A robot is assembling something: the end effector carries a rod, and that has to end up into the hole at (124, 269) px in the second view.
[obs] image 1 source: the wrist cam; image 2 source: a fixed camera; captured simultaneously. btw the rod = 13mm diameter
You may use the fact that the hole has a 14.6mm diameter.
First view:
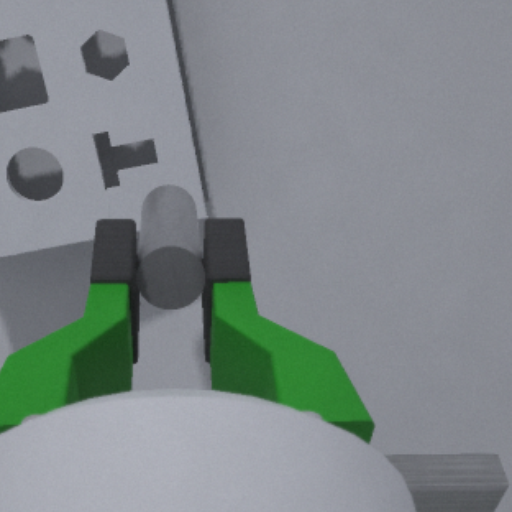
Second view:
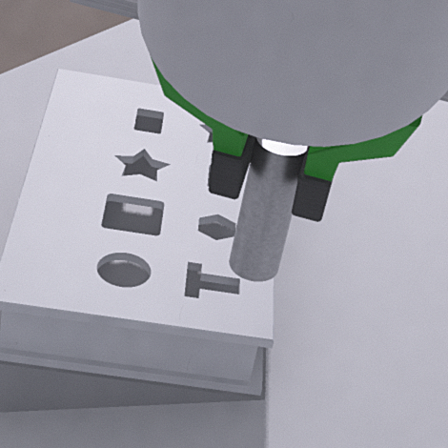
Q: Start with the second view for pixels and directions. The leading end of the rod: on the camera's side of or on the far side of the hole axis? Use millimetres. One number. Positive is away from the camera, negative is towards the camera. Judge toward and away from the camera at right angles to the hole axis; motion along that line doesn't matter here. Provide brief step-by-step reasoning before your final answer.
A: The second view: tip at (253, 264), hole at (124, 269)
The first view: tip at (168, 211), hole at (34, 175)
Let g be the gap along the axis, d the offset away from the second view's camera, and s the offset to the right in the second view
s ≈ 33.2 mm
In the second view it looks 5.8 mm out along the axis: 0.77 g + 0.64 d - 0.04 s = 5.8
In the first view it looks -11.2 mm out along the axis: 0.29 g - 0.68 d - 0.68 s = -11.2
Solving: g = 17.1 mm, d = -9.4 mm
Answer: -9.4
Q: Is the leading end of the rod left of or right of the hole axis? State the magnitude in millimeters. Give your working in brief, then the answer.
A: Tip at (253, 264), hole at (124, 269)
Gap along the axis ≈ 17.0 mm
Pushed straight in, it lands at (242, 313)
Its miss has a component of 124.7 px right
Scale that way ≈ 3.76 px/mm
Offset = 124.7 / 3.76 = 33.2 mm
Answer: 33.2 mm right
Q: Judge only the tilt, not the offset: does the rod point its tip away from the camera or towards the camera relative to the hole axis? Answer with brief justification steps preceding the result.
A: If it were straight, the rod would be seen about 52° from end-on
It's seen about 50° from end-on
Its tail end leans 52 - 50 = 2° towards the camera, so its tip points away from the camera
Answer: away
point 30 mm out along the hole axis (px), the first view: (12, 208)
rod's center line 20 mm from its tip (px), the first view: (169, 241)
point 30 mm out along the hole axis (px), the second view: (137, 179)
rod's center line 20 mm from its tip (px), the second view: (267, 204)
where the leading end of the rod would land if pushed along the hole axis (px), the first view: (168, 192)
